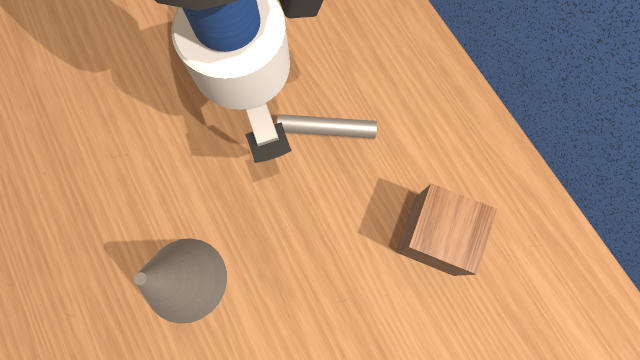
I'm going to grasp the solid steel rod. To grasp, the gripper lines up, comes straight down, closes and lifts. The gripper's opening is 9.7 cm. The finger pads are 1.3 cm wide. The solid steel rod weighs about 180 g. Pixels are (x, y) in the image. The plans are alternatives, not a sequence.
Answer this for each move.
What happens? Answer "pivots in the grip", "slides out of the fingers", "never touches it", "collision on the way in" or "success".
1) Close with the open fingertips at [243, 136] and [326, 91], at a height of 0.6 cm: slides out of the fingers
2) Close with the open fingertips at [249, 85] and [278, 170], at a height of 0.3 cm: never touches it
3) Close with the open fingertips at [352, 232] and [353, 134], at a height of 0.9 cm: collision on the way in
